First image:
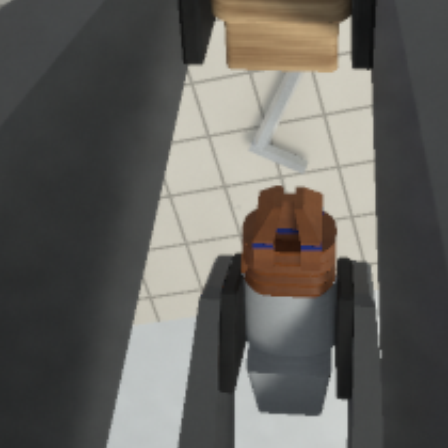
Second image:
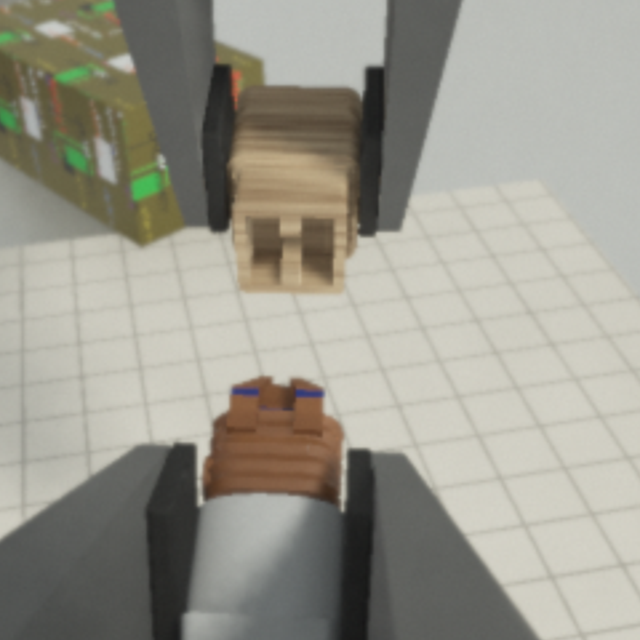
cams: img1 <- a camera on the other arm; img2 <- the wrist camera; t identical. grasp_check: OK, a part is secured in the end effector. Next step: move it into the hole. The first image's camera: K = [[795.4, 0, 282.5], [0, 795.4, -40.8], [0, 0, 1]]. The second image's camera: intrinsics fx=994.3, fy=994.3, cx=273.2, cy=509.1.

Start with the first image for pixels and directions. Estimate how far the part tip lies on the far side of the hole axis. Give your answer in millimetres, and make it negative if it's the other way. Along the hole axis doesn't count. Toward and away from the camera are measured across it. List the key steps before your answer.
The first image: tip at (288, 197), hole at (285, 39)
The second image: tip at (281, 389), hole at (290, 252)
Let g be the gap along the axis, d the offset away from the first image's camera, and s the offset to the right in the first image
s ≈ 0.3 mm
In the first image it looks 22.9 mm out along the axis: 0.83 g - 0.56 d = 22.9
In the second image it looks 14.7 mm out along the axis: 0.66 g + 0.76 d - 0.01 s = 14.7
Solving: g = 25.6 mm, d = -2.9 mm
Answer: -2.9
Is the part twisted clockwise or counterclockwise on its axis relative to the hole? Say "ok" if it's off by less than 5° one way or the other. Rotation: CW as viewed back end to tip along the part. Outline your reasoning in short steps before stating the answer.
Across its tip, its midline runs from (274, 196) to (303, 197)
Matched to the hole, that would run from (274, 196) to (303, 197)
So it's rolled about 0°
Answer: ok
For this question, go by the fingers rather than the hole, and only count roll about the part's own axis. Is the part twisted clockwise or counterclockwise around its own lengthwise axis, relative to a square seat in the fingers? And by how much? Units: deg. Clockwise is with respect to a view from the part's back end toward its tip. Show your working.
Across its tip, its midline runs from (274, 196) to (303, 197)
Square in the fingers, that would run from (274, 196) to (303, 197)
So it's rolled about 0°
Answer: 0°
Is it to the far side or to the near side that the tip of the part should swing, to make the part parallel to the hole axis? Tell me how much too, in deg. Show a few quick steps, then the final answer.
Tip at (288, 197)
30 mm back along its center line: (290, 332)
If it were straight, that would be at (290, 332)
The difference has a component of 0.0 px to the near side
At about 5.45 px/mm, that's 0.0 / 5.45 = 0.0 mm
Its back end leans asin(0.0 / 30) = 0° that way
Answer: 0°
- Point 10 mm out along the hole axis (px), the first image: (285, 98)
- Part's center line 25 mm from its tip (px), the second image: (265, 585)
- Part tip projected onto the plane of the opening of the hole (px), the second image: (293, 235)
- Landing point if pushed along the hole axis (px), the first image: (287, 51)
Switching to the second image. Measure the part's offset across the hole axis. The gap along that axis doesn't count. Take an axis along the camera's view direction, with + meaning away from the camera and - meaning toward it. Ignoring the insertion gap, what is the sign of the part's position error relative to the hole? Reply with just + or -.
-
